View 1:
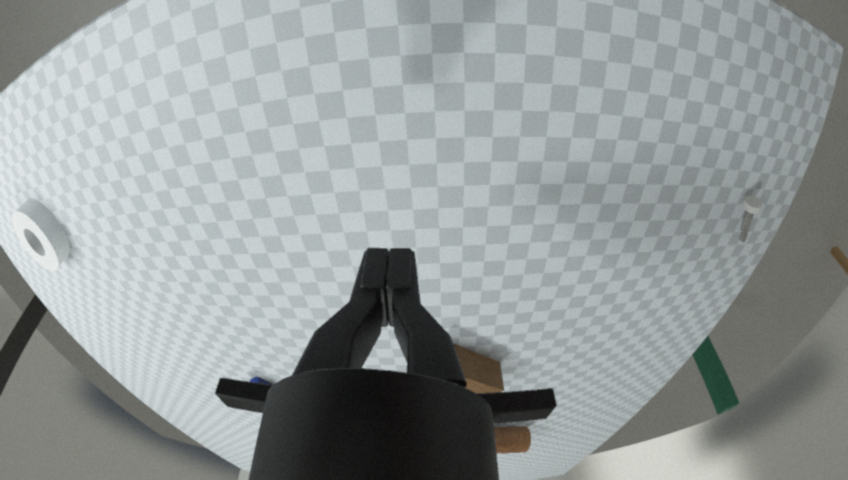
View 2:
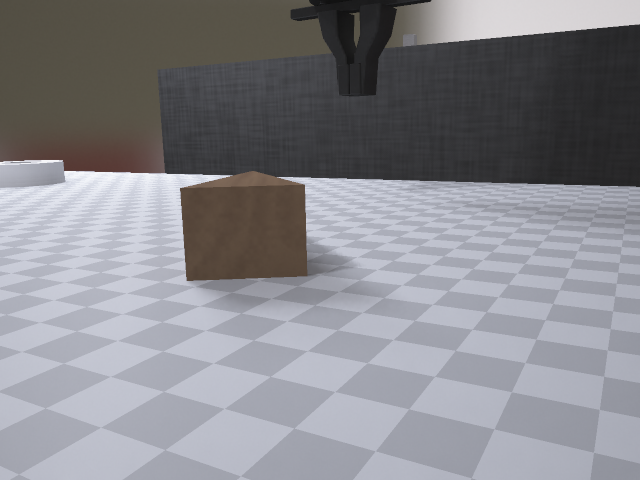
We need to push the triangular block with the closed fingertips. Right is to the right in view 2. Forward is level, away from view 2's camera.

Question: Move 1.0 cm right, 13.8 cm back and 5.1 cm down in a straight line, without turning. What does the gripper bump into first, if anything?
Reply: Nothing
